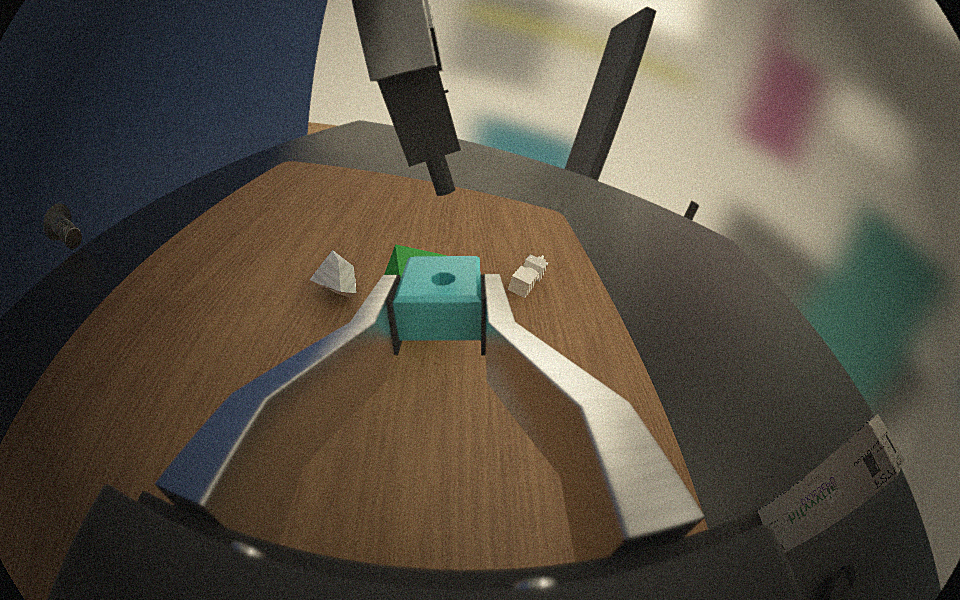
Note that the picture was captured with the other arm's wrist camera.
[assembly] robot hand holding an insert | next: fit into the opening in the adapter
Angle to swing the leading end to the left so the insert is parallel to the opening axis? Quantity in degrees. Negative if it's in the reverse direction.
15

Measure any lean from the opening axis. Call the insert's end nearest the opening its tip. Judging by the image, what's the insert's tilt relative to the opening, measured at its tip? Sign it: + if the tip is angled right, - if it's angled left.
15°

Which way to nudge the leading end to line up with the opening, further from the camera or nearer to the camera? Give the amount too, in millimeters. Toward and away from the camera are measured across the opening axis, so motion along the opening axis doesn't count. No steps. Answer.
Nearer, 27.9 mm

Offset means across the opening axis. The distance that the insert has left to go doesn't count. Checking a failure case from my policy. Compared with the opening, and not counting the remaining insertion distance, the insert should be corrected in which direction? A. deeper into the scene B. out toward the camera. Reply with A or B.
B

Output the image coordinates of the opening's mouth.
(443, 278)

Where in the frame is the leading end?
(446, 192)

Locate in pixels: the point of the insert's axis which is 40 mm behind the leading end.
(411, 87)

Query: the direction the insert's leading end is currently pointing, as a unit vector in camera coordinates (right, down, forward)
[0.26, 0.79, 0.55]

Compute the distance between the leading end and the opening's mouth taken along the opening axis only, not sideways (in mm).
19.8 mm

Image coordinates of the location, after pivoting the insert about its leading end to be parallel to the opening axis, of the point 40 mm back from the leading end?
(443, 81)

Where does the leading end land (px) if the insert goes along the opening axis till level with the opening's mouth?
(448, 241)

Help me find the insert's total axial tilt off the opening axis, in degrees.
15 degrees
